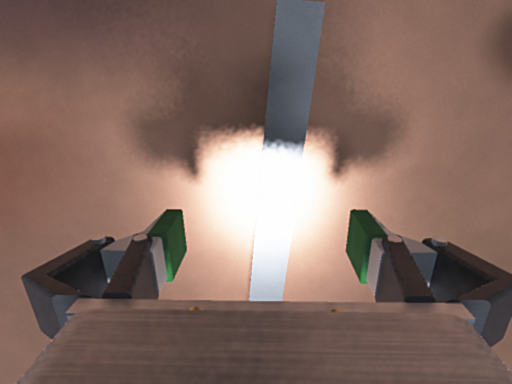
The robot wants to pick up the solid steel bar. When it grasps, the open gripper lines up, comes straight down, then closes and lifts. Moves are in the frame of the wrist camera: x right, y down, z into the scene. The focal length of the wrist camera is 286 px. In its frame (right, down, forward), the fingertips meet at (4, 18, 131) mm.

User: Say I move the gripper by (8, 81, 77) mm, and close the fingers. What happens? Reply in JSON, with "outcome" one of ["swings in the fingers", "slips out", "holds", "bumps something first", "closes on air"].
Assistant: {"outcome": "swings in the fingers"}

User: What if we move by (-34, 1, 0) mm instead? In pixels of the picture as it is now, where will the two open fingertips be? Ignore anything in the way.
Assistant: (112, 233) and (272, 234)

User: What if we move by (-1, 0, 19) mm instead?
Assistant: (193, 225) and (334, 226)
